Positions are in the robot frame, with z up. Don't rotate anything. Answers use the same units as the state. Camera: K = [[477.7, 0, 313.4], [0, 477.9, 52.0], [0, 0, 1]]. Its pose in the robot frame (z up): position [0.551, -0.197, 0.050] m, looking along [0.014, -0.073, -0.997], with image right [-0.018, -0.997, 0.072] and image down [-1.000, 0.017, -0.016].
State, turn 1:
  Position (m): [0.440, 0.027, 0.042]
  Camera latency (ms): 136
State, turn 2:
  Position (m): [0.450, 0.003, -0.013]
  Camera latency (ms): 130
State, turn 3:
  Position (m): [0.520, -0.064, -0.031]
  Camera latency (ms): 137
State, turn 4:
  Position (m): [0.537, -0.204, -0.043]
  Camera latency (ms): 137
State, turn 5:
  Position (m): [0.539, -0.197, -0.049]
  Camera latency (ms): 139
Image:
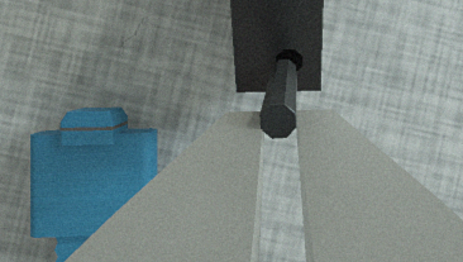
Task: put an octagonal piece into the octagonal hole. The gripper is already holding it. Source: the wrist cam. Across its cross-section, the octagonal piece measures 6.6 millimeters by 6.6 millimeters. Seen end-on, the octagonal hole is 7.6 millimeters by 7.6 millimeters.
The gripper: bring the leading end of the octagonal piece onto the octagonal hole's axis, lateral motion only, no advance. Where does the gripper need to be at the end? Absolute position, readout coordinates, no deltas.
[0.541, -0.198, -0.048]
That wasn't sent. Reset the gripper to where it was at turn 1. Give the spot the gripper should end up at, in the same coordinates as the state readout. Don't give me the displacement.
[0.440, 0.027, 0.042]
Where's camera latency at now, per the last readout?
139 ms
